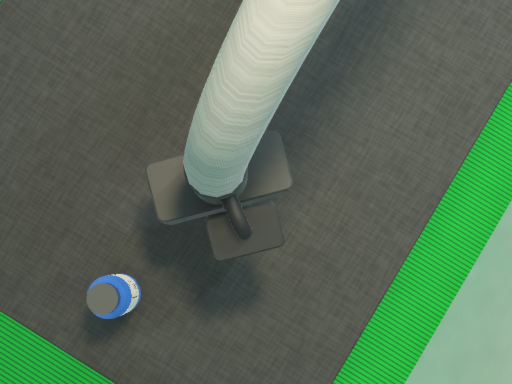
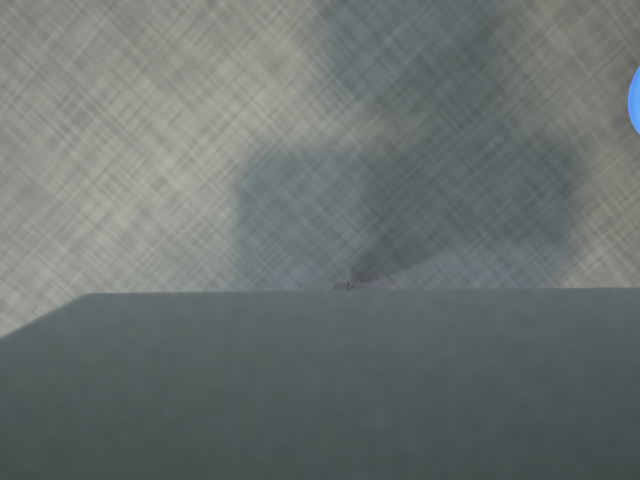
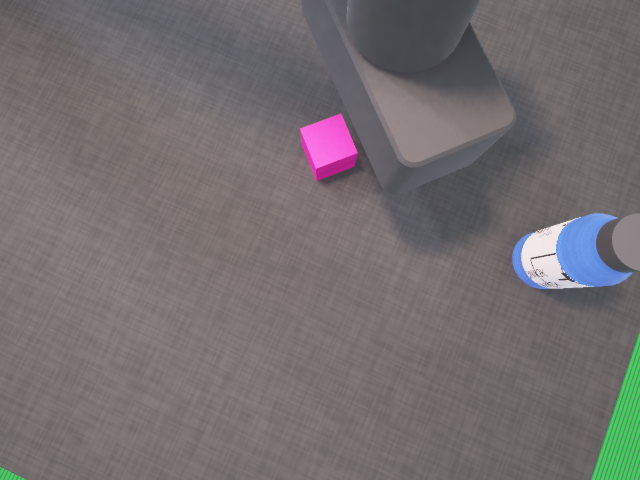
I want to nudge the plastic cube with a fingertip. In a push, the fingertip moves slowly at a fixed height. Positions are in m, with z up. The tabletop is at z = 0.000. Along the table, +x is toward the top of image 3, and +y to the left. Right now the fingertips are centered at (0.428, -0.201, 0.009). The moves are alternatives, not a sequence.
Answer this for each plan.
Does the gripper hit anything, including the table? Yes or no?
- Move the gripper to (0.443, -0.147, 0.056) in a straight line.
Yes
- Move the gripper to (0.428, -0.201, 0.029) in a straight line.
No
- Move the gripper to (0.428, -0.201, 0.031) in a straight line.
No
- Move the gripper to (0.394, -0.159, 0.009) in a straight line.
Yes
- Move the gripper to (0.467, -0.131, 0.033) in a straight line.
Yes
